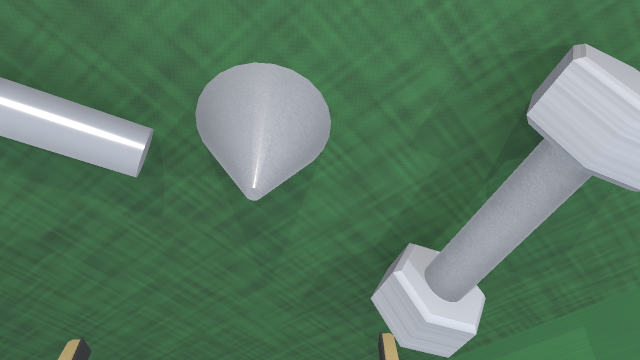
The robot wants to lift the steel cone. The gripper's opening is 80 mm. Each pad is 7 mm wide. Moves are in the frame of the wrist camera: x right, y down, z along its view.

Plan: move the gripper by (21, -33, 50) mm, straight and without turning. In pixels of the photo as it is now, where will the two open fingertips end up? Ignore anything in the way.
(208, 211) and (417, 207)

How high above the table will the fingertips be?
52 mm

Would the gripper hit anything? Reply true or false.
false

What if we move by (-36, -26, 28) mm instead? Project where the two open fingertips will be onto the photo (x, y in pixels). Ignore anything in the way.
(21, 238) and (260, 233)

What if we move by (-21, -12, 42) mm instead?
(87, 270) and (305, 266)

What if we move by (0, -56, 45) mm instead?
(148, 151) and (363, 146)

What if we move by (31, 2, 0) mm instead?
(201, 350) and (492, 344)

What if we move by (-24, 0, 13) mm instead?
(29, 330) and (294, 325)
